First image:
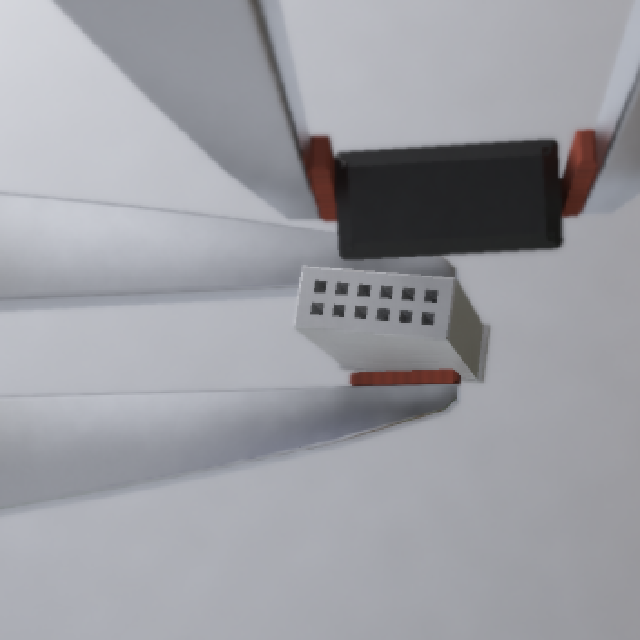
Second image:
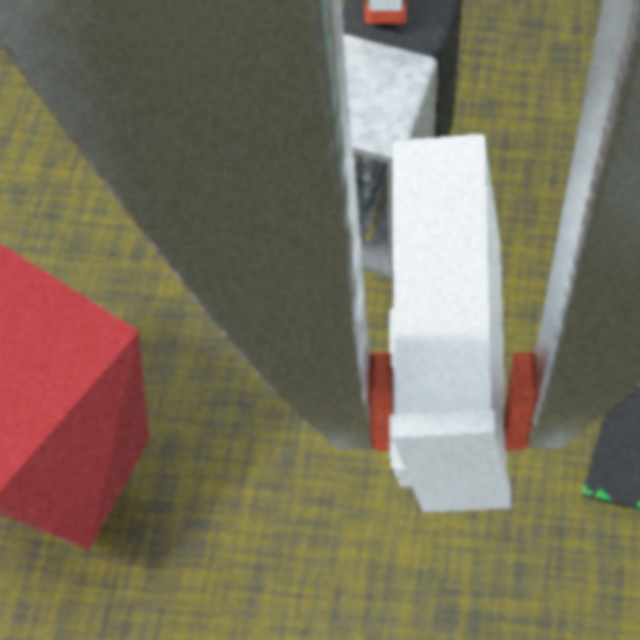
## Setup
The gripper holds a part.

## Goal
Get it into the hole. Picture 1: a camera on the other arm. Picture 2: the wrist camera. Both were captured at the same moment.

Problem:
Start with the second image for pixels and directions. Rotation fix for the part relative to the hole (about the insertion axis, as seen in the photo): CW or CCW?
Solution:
CW
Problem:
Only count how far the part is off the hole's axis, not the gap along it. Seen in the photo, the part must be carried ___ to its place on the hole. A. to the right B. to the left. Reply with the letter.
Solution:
B
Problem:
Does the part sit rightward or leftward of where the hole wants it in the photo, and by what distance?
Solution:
Rightward, 9.3 mm
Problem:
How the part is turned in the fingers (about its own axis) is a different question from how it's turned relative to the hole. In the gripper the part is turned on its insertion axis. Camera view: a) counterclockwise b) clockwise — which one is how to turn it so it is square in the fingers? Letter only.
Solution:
b
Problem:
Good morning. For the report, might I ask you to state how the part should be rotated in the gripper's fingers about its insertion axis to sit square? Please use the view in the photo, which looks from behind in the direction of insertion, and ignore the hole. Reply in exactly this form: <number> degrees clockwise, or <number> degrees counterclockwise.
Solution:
7 degrees clockwise
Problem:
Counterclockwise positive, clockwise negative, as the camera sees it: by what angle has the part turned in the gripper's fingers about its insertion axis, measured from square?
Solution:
7°
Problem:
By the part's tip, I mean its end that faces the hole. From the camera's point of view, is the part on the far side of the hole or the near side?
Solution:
The near side
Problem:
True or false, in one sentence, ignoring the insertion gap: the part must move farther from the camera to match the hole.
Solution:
True, it must move farther from the camera.
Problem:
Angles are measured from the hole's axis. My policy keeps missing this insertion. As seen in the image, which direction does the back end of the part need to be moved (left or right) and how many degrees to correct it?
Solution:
Left, 18 degrees
